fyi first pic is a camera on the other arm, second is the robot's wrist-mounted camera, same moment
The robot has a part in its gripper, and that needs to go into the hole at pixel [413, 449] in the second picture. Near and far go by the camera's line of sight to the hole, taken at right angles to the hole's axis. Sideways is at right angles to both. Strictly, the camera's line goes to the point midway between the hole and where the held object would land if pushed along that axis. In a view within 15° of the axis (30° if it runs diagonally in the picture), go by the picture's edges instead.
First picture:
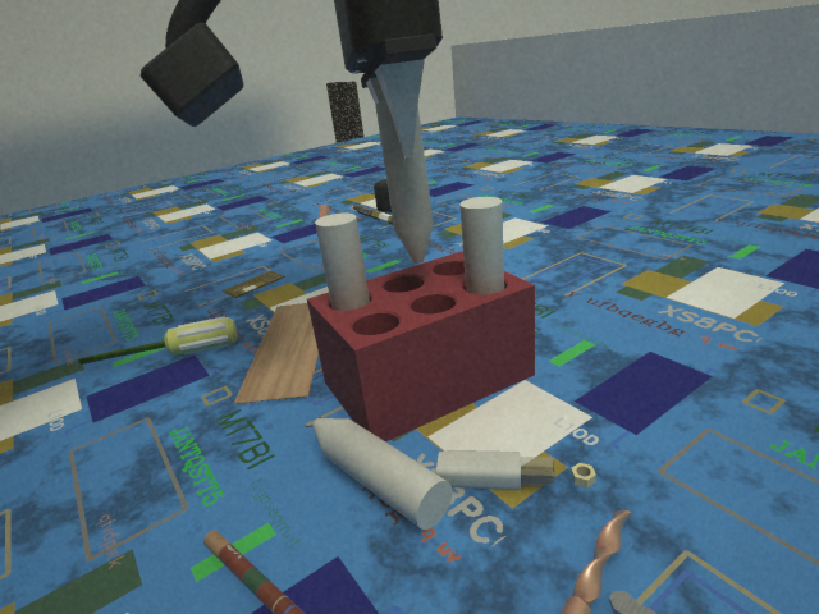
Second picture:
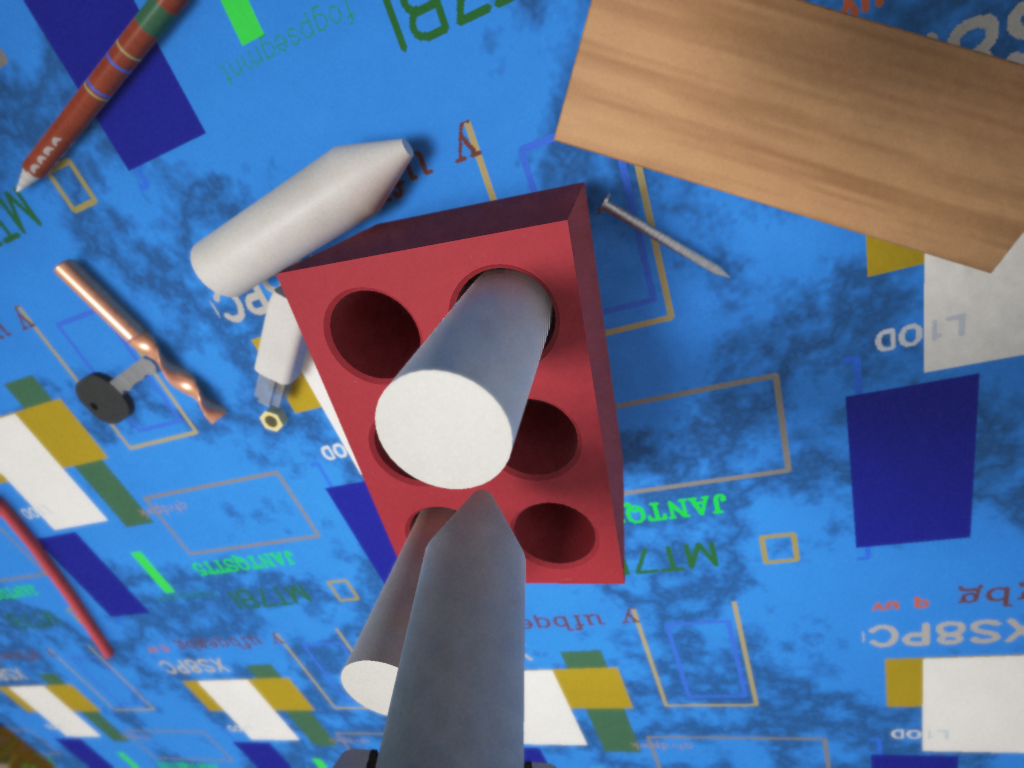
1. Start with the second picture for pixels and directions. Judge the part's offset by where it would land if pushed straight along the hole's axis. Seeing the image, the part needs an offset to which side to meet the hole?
The left
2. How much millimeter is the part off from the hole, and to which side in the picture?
23 mm to the right
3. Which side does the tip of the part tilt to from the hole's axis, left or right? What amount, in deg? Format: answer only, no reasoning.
left, 8 degrees
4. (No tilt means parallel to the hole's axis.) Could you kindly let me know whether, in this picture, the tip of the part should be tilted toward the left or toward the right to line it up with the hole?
The tip should be tilted toward the right.
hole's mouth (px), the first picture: [432, 302]
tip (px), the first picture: [418, 261]
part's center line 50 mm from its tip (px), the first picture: [406, 174]
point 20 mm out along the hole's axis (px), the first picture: [429, 268]
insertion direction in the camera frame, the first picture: [0.11, 0.89, 0.45]
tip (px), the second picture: [482, 497]
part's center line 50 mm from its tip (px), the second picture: [458, 701]
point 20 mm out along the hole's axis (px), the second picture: [385, 495]
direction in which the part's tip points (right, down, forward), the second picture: [0.03, -0.49, 0.87]
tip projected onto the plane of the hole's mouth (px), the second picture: [495, 461]
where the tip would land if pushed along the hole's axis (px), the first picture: [421, 285]
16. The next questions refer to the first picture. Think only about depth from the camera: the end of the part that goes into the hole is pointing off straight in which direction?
Toward the camera
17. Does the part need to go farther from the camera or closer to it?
Closer to the camera, by 24 mm.
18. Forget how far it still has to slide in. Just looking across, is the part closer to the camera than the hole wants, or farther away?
farther away
